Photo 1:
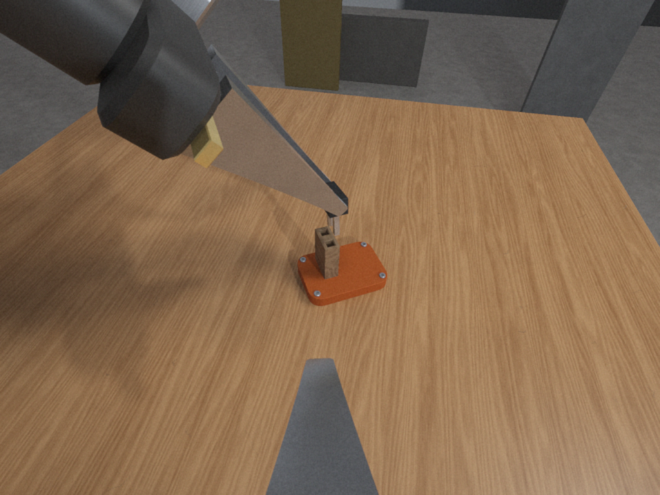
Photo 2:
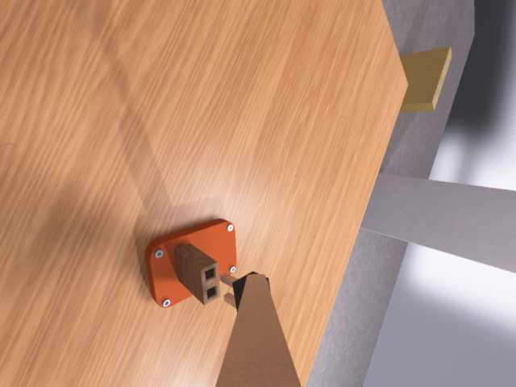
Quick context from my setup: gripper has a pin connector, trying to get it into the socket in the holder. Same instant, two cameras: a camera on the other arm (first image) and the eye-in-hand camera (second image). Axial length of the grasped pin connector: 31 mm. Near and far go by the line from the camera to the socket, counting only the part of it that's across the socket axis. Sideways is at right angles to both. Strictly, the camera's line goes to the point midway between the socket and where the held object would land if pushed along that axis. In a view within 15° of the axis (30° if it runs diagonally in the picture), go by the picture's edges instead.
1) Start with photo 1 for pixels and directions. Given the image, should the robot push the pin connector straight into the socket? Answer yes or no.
No. Tilt the pin connector's tail end 4° right and 8° toward the camera, pivoting on its tip. Move the pin connector 0.4 cm left and 0.1 cm toward the camera. Then slide it straight in.

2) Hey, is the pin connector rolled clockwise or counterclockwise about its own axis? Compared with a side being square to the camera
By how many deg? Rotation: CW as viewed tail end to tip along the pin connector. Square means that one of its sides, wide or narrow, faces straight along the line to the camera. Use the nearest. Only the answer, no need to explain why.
20° counterclockwise
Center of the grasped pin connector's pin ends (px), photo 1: [333, 229]
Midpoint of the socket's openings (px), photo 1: [327, 237]
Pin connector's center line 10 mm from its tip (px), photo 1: [332, 217]
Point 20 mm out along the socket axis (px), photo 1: [327, 216]
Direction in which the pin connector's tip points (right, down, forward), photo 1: [0.05, 0.78, 0.63]
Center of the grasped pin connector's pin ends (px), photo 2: [225, 286]
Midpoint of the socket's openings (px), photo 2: [211, 283]
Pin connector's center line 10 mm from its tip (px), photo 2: [235, 293]
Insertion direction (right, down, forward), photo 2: [-0.69, -0.19, 0.70]
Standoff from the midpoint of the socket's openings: 0.7 cm
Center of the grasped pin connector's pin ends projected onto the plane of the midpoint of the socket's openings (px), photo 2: [217, 281]
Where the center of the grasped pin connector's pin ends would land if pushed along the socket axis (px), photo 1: [333, 236]
